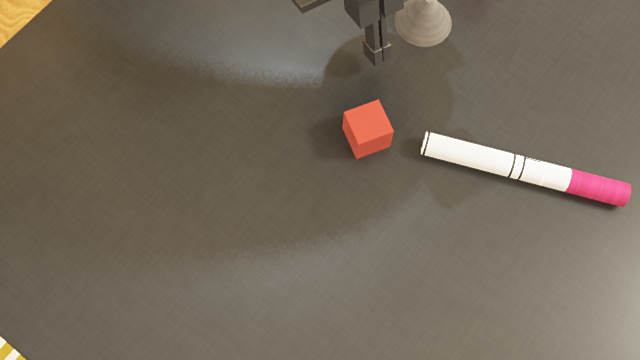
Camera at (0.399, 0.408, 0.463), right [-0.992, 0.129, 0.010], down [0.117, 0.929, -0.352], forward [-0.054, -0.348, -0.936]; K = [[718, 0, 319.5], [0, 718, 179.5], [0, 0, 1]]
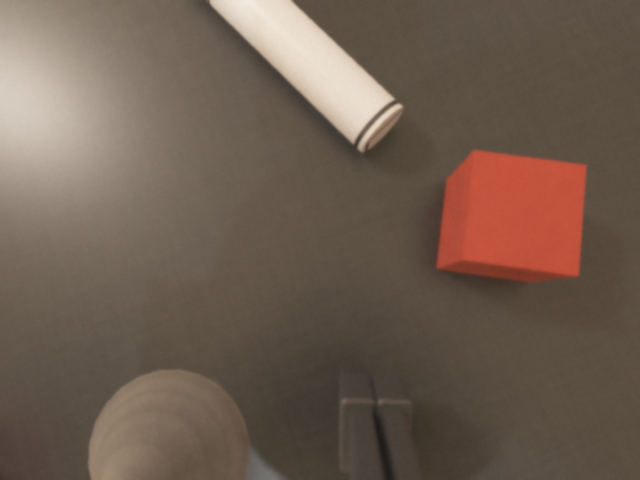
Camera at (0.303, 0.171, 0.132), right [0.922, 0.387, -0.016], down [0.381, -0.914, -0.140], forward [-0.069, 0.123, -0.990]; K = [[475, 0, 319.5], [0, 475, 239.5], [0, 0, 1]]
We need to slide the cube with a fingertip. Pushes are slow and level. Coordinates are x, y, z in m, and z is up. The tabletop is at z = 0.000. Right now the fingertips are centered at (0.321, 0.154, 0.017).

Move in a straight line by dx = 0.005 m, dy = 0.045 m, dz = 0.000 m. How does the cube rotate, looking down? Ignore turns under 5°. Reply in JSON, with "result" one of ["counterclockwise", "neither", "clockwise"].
{"result": "clockwise"}

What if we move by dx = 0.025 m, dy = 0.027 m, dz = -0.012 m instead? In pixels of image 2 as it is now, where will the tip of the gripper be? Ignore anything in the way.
(493, 334)
